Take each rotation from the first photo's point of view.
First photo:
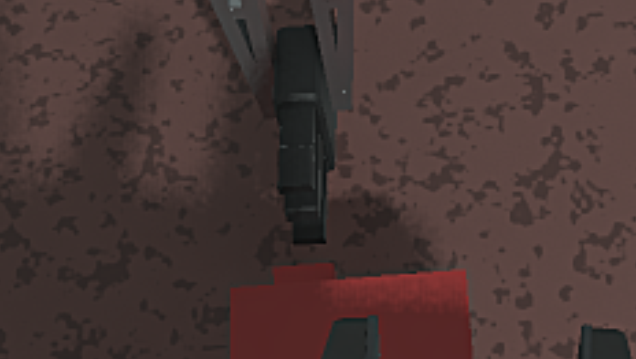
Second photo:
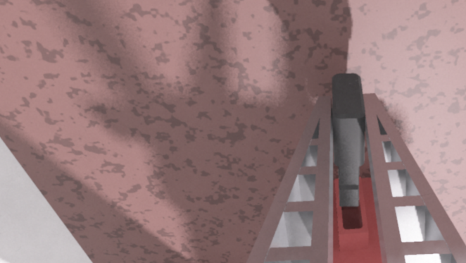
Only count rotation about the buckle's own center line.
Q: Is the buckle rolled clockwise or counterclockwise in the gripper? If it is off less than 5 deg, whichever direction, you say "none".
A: none
